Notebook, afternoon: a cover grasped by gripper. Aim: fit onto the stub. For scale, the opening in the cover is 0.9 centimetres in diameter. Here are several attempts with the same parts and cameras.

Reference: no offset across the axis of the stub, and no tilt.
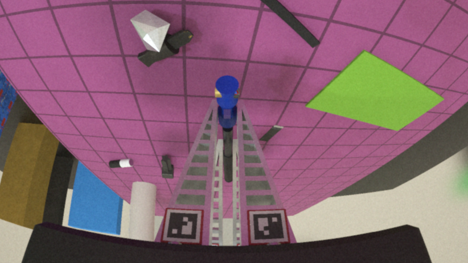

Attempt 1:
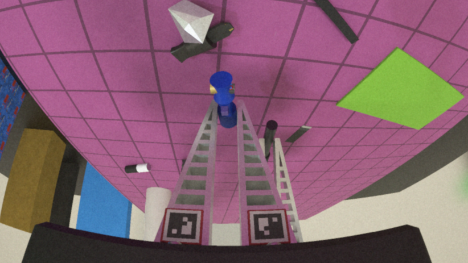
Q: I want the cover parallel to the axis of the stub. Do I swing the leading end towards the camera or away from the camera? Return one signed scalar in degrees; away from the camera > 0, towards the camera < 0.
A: 3.9

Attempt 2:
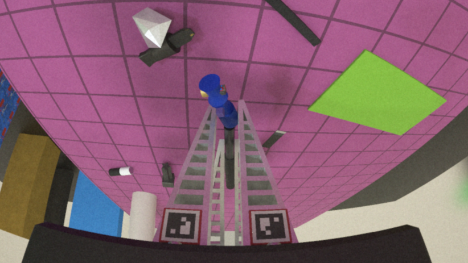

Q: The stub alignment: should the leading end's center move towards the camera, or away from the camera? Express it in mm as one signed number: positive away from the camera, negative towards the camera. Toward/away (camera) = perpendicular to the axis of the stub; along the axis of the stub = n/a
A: 0.2

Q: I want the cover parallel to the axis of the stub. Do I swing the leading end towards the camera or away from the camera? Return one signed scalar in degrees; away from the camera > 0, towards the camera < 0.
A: 0.6

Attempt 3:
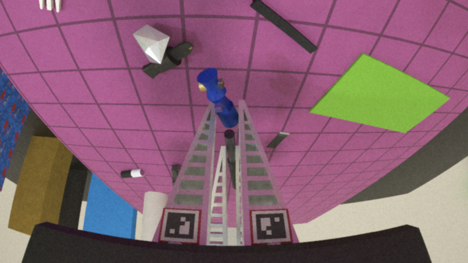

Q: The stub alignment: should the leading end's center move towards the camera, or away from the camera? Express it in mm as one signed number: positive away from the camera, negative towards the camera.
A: 1.0

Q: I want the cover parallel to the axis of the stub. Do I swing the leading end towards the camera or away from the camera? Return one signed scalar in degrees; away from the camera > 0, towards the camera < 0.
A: 13.0

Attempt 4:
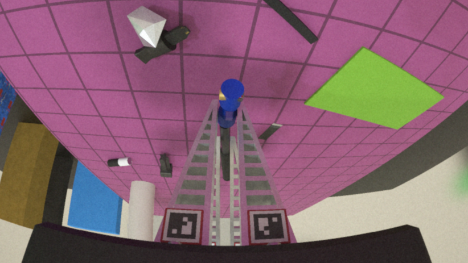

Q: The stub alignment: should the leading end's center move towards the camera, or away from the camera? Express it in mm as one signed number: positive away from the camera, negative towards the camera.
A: 0.7

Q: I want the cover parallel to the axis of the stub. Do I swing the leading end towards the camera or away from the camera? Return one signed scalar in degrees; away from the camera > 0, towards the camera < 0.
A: -4.0

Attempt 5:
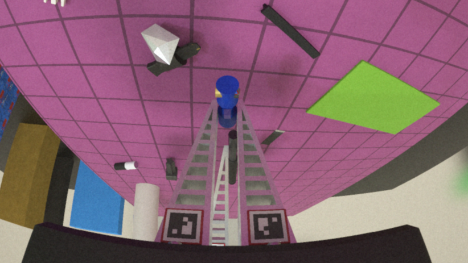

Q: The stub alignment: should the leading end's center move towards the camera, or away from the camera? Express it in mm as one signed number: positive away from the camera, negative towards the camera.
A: 0.2

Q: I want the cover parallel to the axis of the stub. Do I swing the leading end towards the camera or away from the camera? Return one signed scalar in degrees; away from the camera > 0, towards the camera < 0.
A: 0.0

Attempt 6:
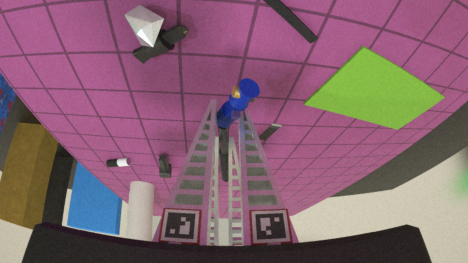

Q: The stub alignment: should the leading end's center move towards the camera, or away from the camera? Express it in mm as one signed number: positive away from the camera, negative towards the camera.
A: 0.0

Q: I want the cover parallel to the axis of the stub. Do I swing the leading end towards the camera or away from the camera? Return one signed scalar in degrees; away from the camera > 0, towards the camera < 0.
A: -2.1

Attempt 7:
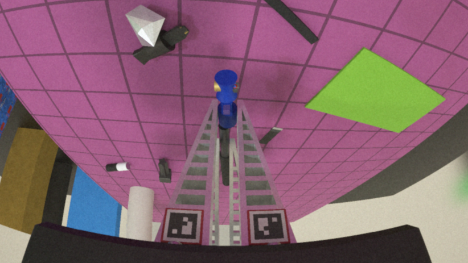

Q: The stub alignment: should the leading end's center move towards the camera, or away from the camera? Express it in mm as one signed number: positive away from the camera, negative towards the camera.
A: 0.0

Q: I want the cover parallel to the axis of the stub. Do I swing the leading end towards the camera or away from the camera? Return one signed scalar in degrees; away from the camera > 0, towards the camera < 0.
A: 6.2
